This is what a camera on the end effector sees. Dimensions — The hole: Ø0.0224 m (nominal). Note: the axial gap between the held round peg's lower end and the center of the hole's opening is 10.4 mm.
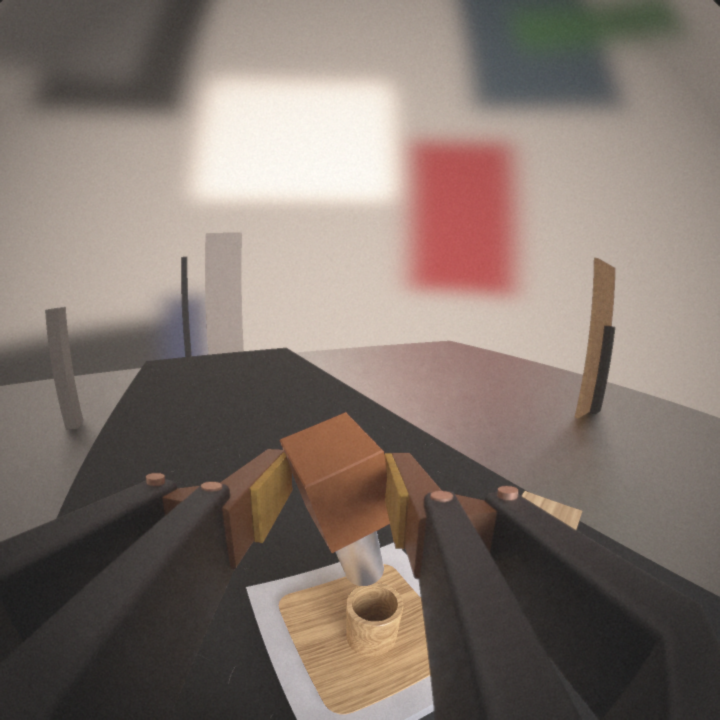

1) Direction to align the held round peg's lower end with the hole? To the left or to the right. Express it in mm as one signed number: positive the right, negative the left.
6.3
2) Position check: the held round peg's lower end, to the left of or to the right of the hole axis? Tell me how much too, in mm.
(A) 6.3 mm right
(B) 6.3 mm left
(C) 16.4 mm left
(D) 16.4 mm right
B
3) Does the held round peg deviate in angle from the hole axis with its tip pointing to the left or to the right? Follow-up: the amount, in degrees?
right, 8.3°
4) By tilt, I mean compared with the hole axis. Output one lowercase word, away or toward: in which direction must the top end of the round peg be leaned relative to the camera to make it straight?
away
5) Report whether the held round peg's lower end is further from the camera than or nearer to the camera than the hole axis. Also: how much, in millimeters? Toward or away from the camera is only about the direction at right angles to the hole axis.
further, 14.3 mm
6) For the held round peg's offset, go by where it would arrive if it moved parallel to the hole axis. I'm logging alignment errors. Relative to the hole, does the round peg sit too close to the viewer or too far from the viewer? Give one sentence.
It sits too far from the viewer.
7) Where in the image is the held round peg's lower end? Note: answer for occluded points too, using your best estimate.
[364, 569]
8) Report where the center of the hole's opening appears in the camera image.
[374, 603]
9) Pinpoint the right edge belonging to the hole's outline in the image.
[397, 604]
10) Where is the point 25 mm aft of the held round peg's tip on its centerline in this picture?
[356, 545]
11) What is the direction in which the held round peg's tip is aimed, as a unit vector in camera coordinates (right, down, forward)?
[0.15, 0.88, 0.46]
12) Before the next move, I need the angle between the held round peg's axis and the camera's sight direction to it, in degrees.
27.3°
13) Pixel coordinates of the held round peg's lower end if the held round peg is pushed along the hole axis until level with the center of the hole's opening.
[363, 581]
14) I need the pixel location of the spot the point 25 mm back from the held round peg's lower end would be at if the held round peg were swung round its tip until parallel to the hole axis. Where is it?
[365, 535]
